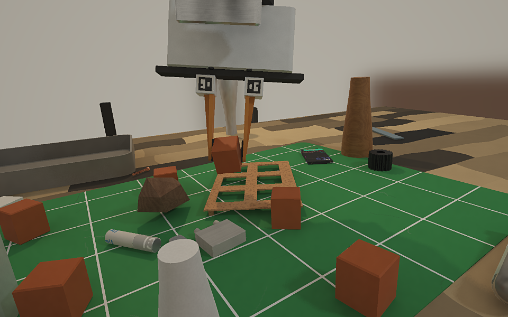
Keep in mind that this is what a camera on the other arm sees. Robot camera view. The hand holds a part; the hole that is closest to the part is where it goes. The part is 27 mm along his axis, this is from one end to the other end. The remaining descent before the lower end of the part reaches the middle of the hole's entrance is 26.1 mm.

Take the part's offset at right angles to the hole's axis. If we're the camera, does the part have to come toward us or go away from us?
toward us

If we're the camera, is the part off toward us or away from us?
away from us

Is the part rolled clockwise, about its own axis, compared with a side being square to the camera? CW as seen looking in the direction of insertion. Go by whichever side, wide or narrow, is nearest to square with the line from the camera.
yes

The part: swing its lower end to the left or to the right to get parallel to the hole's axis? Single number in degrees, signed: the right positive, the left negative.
-7

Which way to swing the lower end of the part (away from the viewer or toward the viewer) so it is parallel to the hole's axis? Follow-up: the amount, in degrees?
toward, 19 degrees

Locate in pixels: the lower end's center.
(230, 165)

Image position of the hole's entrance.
(230, 195)

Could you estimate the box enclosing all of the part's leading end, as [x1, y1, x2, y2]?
[218, 158, 241, 174]

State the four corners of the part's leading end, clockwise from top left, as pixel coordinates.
(220, 160), (241, 158), (240, 172), (218, 174)

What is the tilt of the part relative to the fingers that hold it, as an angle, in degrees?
35 degrees

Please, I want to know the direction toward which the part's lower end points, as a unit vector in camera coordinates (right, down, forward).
[0.13, 0.80, 0.59]

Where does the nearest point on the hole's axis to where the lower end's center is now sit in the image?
(228, 170)

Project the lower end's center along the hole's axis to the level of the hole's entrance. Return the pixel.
(232, 190)

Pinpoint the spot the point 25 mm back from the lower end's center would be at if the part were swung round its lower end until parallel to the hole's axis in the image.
(228, 141)
